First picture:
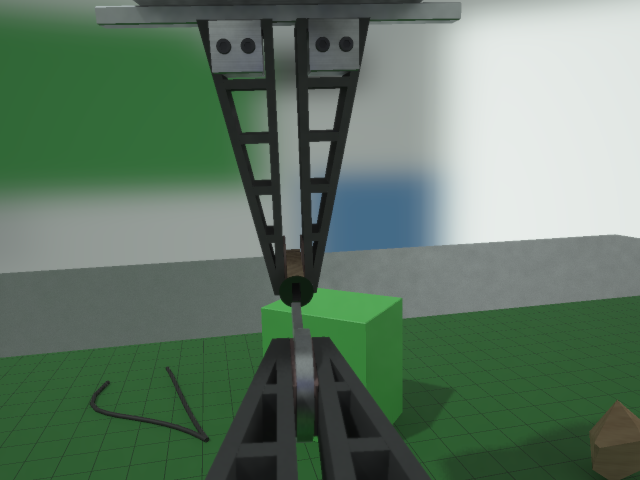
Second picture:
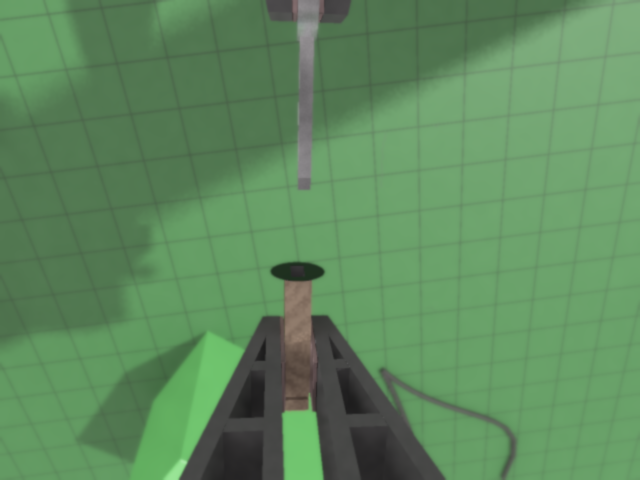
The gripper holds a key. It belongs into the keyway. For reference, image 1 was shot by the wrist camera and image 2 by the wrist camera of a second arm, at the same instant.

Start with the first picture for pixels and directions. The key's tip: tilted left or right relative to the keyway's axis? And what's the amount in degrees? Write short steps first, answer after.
Tip at (295, 307)
50 mm back along its center line: (304, 403)
If it were straight, that would be at (304, 403)
The difference has a component of 0.0 px left
At about 4.45 px/mm, that's 0.0 / 4.45 = 0.0 mm
Its rear end leans asin(0.0 / 50) = 0° that way
So: 0°

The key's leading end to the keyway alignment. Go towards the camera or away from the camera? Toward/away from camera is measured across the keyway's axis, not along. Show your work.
The first picture: tip at (295, 307), keyway at (296, 291)
The second picture: tip at (303, 188), keyway at (297, 271)
Let g be the gap along the axis, d the offset away from the first picture's camera, and s the offset to the right in the first picture
s ≈ -0.8 mm
In the first picture it looks 5.1 mm out along the axis: 0.4 g + 0.92 d + 0.01 s = 5.1
In the second picture it looks 17.5 mm out along the axis: 0.93 g + 0.36 d - 0.04 s = 17.5
Solving: g = 20.0 mm, d = -3.1 mm
So: Away

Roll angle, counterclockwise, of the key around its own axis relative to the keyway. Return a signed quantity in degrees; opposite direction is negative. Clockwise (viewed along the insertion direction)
-2

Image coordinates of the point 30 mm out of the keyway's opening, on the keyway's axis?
(300, 331)

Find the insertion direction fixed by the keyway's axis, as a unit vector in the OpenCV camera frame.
[-0.09, -0.30, 0.95]

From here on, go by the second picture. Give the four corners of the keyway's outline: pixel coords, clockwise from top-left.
(290, 265), (303, 265), (305, 276), (291, 277)

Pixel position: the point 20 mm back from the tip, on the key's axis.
(305, 90)

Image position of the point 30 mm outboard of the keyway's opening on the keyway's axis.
(299, 139)

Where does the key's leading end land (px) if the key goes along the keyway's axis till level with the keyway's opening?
(302, 276)

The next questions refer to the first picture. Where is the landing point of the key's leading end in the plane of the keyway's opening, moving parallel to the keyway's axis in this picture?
(293, 284)
